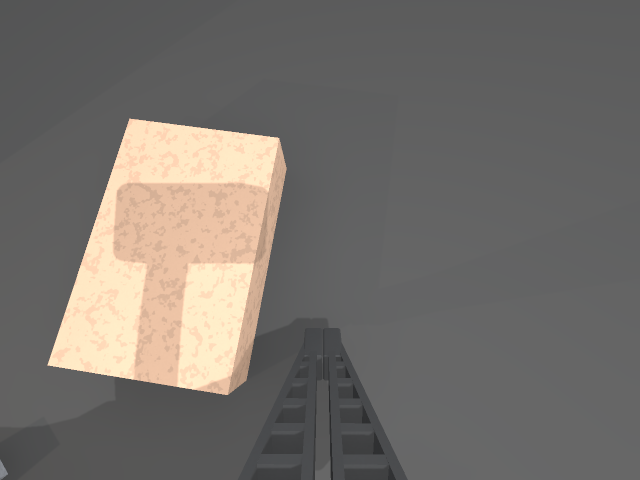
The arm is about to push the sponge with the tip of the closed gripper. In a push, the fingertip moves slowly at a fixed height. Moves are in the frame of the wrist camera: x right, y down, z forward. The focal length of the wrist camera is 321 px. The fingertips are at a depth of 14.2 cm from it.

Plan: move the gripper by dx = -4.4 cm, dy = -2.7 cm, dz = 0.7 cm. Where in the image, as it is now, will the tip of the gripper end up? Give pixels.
(227, 277)

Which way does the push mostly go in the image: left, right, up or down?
left

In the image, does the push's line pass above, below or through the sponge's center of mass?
Through it

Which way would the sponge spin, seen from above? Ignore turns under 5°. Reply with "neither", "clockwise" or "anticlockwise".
neither
